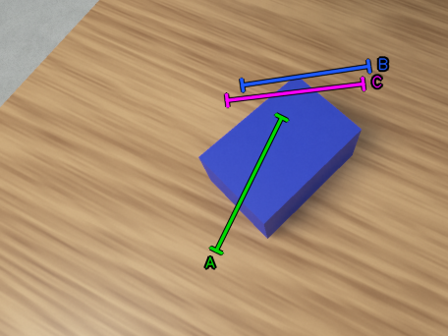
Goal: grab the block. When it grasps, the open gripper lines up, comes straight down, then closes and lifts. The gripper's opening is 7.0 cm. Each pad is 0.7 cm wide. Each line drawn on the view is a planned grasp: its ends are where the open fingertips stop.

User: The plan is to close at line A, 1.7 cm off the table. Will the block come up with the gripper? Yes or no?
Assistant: No
